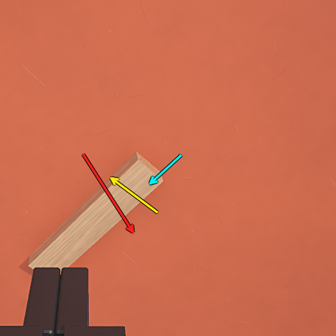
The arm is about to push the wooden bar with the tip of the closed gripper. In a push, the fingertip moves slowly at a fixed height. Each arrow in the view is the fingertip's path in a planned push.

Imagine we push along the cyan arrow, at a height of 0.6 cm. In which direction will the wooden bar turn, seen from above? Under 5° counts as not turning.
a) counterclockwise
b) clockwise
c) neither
c
